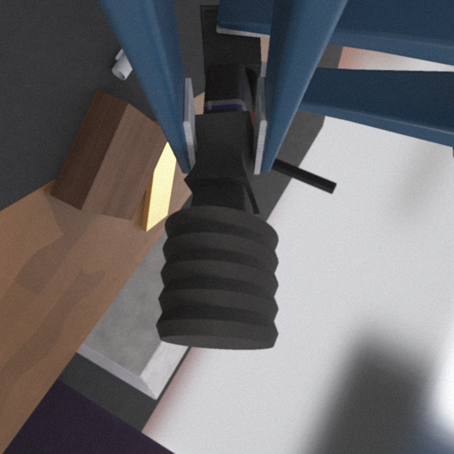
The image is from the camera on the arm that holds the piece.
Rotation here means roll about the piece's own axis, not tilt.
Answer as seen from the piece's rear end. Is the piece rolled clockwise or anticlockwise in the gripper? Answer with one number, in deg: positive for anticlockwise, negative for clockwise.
+11
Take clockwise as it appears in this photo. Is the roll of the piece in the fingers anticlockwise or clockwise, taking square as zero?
anticlockwise
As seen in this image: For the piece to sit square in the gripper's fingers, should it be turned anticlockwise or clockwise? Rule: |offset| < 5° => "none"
clockwise
